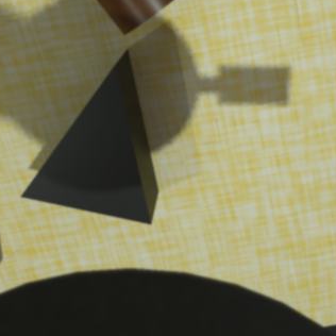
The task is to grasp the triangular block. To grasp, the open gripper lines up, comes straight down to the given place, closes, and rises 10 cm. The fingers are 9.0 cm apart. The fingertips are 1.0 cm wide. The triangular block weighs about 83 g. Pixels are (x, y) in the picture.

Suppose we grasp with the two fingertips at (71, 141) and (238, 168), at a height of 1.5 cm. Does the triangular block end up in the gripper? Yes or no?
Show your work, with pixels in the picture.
Way in: a finger hits the triangular block at (56, 146).
Answer: No
